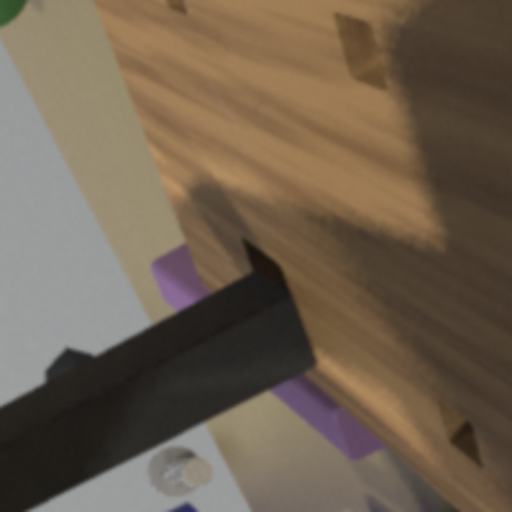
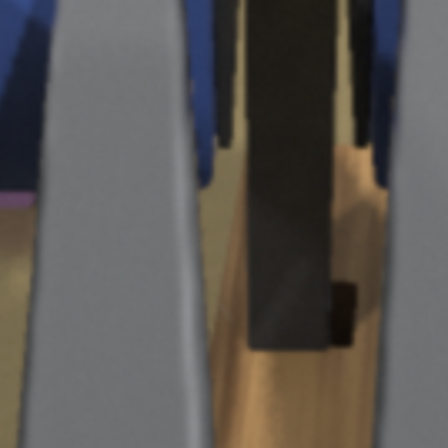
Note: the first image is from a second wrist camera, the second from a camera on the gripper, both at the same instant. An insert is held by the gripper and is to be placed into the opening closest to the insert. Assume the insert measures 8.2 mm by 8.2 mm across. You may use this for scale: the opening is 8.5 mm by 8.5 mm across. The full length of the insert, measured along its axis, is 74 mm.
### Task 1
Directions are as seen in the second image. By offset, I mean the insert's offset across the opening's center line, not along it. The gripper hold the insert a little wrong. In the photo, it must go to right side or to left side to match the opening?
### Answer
Right side

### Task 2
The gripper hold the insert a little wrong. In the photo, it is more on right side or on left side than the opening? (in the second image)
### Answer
Left side

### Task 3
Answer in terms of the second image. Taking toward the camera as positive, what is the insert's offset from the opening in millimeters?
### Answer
1.2 mm

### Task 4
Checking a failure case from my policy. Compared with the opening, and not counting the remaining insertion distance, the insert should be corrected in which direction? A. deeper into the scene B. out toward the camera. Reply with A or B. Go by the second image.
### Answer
A

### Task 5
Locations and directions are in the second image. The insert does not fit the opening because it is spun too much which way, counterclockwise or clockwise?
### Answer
counterclockwise

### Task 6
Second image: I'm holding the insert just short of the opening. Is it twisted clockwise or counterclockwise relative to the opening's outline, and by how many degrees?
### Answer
Counterclockwise, 5.5 degrees.
